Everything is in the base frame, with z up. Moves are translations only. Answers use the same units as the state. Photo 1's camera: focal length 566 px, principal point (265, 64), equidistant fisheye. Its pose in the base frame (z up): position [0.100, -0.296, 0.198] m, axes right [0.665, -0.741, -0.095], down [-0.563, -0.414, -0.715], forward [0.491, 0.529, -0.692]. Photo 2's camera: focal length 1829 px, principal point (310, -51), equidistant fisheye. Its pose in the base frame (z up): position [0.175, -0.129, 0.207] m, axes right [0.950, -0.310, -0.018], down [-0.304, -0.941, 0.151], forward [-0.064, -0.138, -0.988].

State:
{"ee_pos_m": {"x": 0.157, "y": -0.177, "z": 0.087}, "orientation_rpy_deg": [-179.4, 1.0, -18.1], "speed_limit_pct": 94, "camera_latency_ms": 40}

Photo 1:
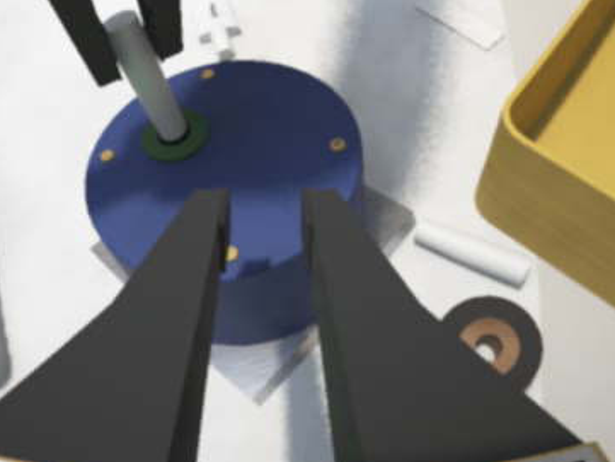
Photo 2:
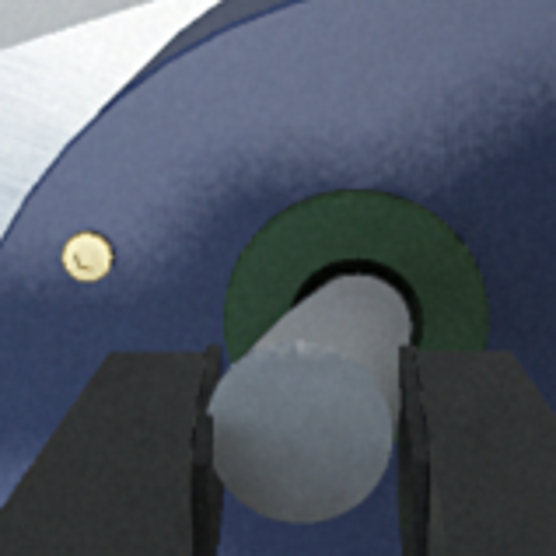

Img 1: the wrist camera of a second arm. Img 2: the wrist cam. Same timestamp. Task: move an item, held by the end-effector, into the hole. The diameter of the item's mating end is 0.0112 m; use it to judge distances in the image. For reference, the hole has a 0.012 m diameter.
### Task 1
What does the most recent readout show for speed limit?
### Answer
94%

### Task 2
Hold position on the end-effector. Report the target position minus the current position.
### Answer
{"x": 0.000, "y": 0.000, "z": 0.000}

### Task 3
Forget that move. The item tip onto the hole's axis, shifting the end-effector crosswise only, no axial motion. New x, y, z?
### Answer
{"x": 0.157, "y": -0.177, "z": 0.087}
